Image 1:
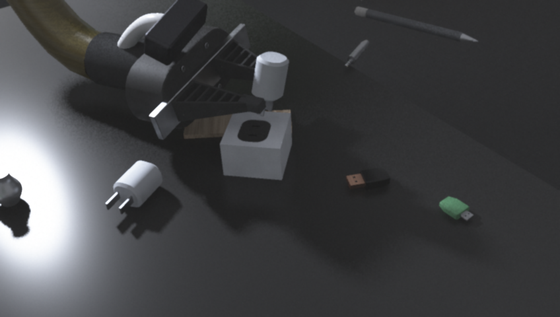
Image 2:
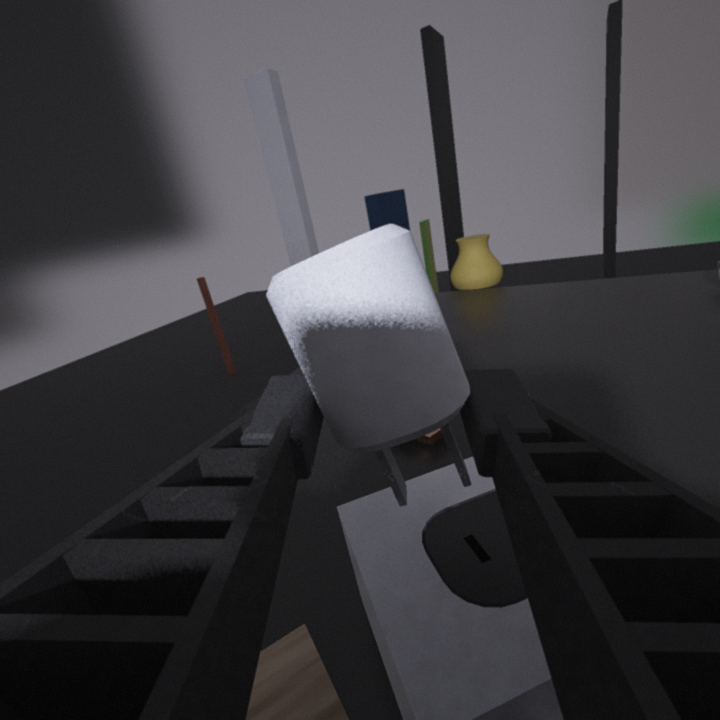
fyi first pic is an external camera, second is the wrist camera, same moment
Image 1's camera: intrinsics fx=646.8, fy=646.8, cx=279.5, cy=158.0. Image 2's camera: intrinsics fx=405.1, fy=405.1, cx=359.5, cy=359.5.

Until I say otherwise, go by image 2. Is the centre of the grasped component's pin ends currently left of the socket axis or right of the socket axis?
left
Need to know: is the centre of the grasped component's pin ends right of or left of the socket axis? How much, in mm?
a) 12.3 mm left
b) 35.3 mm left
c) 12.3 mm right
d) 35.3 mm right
a
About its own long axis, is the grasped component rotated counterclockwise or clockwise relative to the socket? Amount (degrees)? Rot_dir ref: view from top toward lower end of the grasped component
20° clockwise
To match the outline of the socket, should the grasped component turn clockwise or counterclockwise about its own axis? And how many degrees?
20° counterclockwise
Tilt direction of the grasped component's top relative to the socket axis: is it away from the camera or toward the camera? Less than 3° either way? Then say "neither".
away
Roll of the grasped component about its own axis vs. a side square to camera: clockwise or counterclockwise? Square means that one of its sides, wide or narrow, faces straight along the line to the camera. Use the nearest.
clockwise
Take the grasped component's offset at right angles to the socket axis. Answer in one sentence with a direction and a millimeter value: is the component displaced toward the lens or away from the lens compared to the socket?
It is displaced 1.5 mm away from the lens.
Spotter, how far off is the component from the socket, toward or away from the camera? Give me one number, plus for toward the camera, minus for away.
-1.5 mm
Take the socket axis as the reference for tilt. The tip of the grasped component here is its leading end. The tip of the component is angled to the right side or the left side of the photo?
It is angled to the right side.
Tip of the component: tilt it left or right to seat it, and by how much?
Left by 13°
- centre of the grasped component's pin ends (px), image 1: (264, 112)
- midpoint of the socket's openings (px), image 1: (254, 130)
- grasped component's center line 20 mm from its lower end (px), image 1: (267, 90)
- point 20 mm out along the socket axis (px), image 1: (252, 110)
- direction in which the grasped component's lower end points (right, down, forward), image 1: [-0.16, 0.85, 0.50]
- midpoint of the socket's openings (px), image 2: (505, 536)
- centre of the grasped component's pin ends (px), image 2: (434, 487)
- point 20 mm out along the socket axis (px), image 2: (497, 450)
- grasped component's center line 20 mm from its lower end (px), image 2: (396, 398)
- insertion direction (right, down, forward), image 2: [0.19, 0.92, 0.35]
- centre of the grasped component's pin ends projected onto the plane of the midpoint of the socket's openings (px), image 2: (441, 531)
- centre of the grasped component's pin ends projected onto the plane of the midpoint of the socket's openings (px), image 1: (264, 123)
